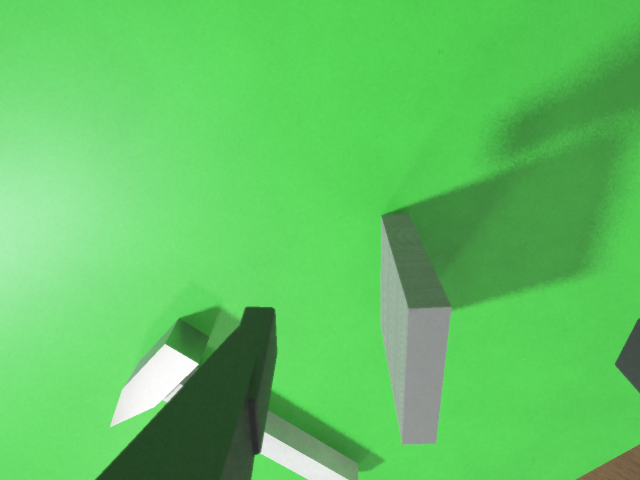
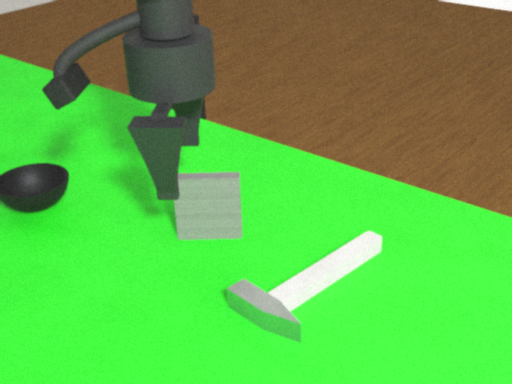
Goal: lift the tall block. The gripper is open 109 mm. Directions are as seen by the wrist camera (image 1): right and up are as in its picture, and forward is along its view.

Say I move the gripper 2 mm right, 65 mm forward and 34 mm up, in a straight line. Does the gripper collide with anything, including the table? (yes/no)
no
